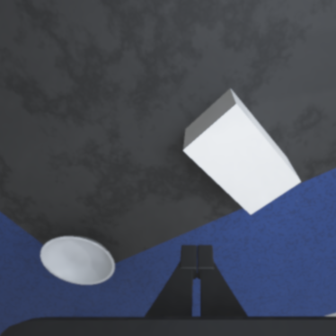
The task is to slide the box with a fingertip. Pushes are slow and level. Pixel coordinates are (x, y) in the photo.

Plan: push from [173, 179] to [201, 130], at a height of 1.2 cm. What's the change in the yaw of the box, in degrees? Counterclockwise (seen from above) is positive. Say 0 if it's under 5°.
-28
